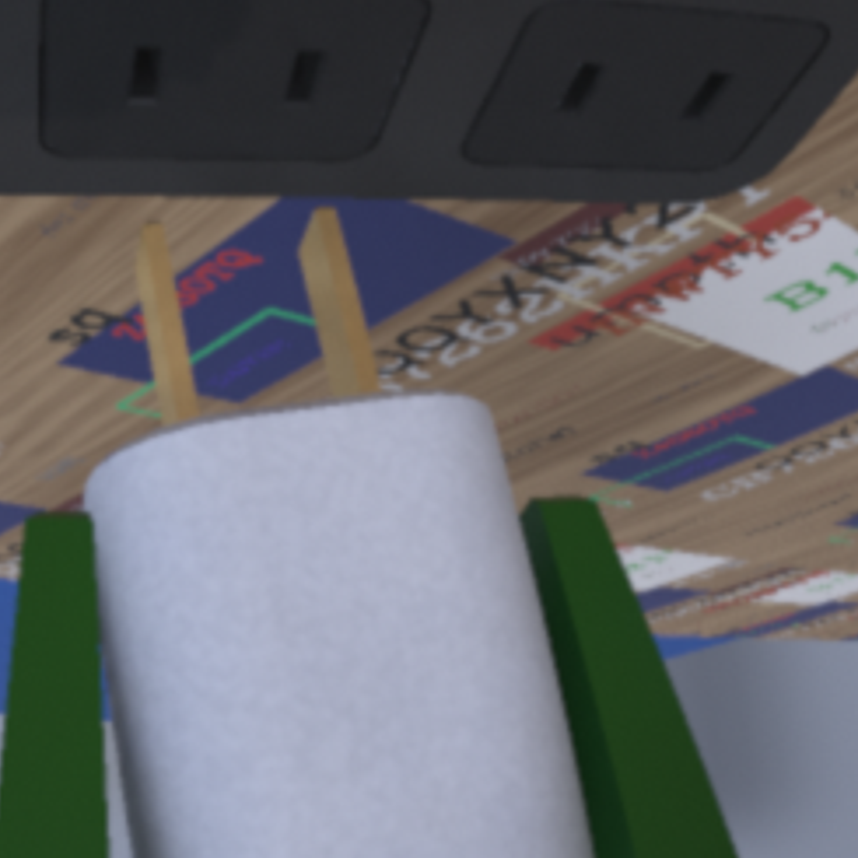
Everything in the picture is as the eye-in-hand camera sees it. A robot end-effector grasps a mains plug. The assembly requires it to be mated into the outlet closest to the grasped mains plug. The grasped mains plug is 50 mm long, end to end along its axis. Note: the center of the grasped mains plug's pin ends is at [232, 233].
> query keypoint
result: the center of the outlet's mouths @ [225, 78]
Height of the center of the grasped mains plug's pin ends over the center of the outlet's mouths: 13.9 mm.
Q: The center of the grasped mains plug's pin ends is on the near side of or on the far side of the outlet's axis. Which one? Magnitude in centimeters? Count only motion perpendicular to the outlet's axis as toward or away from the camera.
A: 0.05 cm to the far side
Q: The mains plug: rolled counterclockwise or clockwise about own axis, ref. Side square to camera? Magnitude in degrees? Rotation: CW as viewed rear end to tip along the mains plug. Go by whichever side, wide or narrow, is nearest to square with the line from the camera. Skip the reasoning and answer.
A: 14° clockwise
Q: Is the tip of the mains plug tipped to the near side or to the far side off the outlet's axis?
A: Near side
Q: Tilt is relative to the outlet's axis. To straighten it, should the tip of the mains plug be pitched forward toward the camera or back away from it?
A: The tip should be pitched back away from the camera.
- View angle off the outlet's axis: 53°
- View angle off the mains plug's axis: 62°
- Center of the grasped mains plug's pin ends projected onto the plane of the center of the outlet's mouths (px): [217, 82]
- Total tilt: 7°
